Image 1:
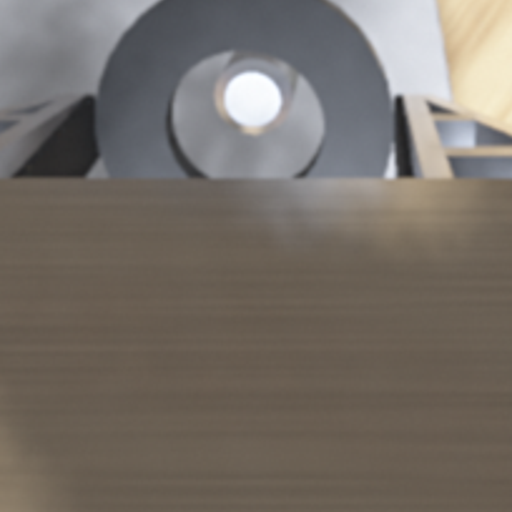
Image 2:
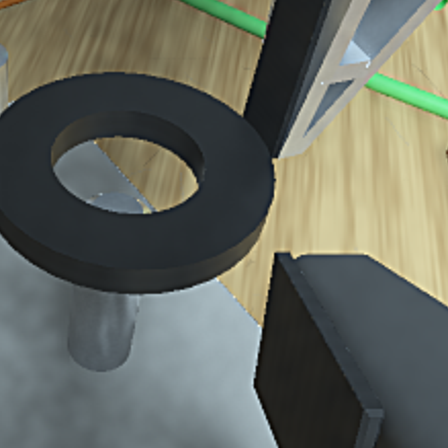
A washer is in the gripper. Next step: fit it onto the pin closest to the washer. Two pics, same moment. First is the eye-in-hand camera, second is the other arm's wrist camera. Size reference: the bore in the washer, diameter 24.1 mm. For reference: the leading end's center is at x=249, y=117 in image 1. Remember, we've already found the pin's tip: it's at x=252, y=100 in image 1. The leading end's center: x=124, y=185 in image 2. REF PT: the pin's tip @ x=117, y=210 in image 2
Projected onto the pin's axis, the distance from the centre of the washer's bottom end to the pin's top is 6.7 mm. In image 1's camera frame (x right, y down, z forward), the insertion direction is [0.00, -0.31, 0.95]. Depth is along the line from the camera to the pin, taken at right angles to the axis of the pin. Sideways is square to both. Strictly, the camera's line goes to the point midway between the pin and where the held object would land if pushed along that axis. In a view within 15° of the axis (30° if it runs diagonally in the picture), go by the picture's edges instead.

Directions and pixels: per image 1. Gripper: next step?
It's lined up and straight, so guide it straight on.
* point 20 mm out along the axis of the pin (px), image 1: x=237, y=137
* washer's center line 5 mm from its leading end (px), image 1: x=245, y=127
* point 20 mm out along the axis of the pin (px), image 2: x=129, y=116
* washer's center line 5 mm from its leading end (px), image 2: x=127, y=162
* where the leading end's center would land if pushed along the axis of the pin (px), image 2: x=119, y=214
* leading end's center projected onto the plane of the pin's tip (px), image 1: x=253, y=105
